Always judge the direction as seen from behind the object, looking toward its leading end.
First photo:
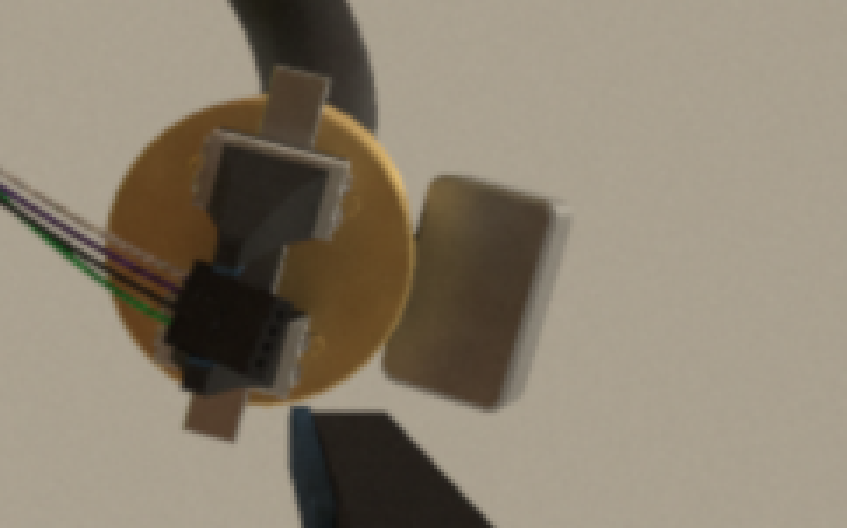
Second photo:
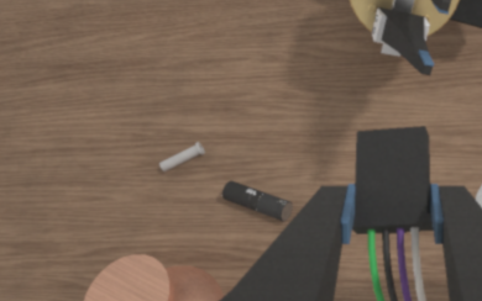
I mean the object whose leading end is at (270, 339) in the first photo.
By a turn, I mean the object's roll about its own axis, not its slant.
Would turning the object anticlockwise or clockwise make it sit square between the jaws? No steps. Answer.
Clockwise
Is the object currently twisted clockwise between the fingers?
No
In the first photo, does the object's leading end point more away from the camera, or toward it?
Toward
